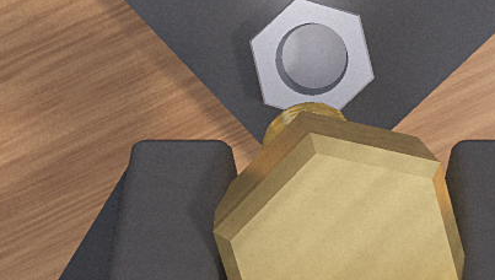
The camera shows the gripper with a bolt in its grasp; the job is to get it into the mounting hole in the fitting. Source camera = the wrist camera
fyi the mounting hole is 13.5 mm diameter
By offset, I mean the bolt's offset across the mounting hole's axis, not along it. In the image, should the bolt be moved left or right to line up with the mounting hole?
Left
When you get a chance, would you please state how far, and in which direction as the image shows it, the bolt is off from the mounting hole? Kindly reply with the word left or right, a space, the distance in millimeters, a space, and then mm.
right 1.2 mm
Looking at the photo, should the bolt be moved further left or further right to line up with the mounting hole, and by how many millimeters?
Further left, 1.2 mm
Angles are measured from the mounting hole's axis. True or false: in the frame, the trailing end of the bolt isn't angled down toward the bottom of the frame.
False
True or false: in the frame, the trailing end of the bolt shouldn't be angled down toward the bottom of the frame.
True
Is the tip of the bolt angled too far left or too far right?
Too far left
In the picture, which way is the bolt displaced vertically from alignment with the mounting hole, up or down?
Down
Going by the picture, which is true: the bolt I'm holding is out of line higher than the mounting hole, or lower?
lower
